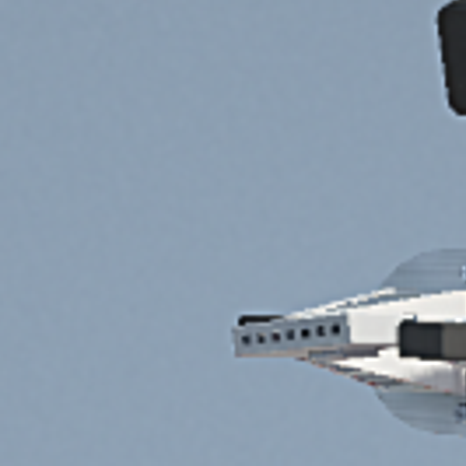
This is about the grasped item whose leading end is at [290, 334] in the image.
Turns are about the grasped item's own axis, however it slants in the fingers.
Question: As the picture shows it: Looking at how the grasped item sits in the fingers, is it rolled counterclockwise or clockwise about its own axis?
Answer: Counterclockwise
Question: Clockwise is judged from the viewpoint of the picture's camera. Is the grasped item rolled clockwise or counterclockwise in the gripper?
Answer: Counterclockwise
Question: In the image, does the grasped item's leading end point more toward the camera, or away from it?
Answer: Toward
